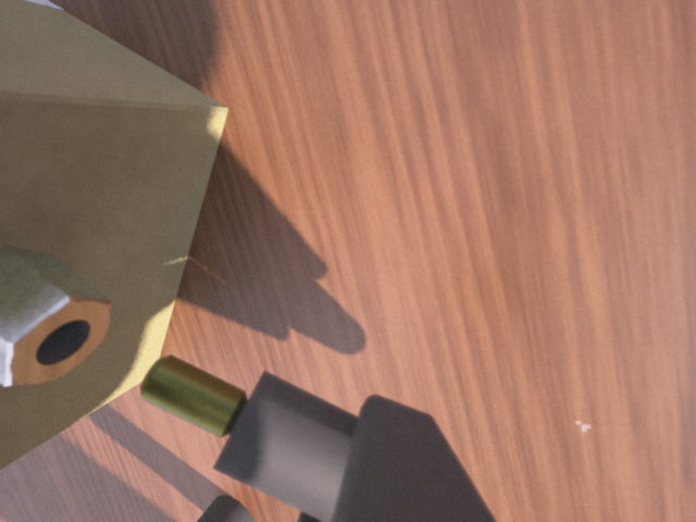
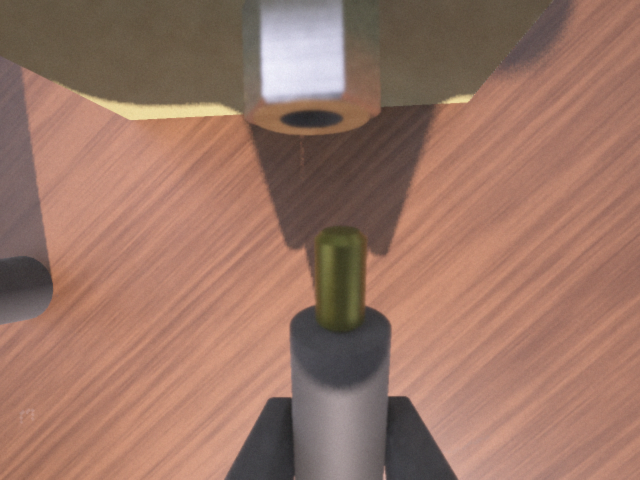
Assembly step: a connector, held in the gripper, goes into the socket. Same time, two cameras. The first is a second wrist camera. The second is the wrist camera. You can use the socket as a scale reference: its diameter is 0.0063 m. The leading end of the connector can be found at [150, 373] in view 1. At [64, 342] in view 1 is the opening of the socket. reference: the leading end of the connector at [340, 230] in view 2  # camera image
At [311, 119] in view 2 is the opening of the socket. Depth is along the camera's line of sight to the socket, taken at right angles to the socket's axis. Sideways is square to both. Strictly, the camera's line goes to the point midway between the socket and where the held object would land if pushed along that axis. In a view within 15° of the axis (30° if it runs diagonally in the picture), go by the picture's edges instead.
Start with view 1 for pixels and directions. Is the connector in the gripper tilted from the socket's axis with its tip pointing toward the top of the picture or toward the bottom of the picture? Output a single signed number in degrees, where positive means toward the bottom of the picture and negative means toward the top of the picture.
12

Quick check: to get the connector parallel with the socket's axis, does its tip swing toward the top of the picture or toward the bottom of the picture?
Up

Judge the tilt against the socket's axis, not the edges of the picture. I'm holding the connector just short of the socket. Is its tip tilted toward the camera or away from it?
Toward the camera.

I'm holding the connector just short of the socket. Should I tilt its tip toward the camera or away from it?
Away from the camera.

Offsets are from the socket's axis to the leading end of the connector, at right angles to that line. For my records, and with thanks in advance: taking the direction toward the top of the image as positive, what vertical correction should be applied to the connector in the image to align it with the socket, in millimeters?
-3.1 mm

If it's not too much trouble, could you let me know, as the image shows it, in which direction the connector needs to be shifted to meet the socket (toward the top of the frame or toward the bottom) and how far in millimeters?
Toward the bottom of the frame, 3.1 mm
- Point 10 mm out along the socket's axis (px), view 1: [125, 393]
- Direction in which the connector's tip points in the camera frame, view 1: [-0.89, -0.46, -0.06]
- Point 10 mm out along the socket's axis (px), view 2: [314, 221]
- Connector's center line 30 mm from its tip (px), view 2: [339, 456]
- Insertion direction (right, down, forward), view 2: [-0.02, -1.00, -0.03]
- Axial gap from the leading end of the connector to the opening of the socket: 11.0 mm
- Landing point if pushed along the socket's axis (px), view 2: [338, 123]
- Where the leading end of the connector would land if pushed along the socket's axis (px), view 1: [83, 319]
